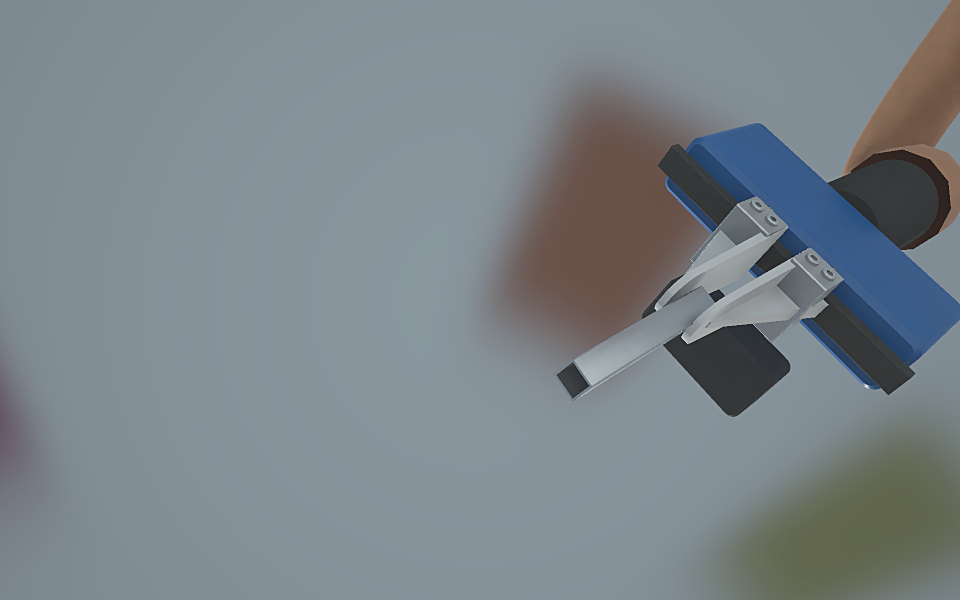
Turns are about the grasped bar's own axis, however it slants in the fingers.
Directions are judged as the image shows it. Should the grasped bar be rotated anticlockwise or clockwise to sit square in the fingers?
anticlockwise

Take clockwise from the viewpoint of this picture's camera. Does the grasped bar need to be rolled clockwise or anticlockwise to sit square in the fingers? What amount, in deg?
anticlockwise, 9 deg
